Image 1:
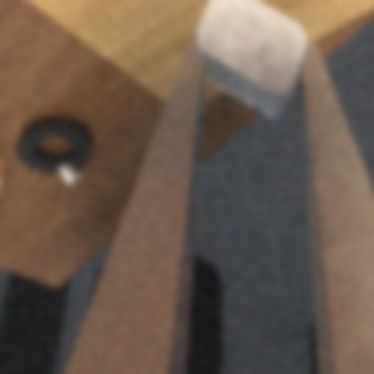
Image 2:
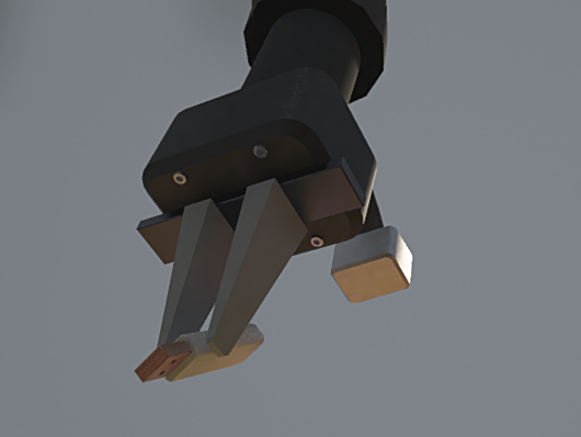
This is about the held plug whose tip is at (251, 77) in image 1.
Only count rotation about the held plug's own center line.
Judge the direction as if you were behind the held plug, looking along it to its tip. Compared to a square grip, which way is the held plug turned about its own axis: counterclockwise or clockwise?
clockwise
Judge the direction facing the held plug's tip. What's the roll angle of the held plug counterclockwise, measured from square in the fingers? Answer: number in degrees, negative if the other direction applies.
27
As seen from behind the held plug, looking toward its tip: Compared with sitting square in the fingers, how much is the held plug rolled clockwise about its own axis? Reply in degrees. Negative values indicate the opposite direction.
27
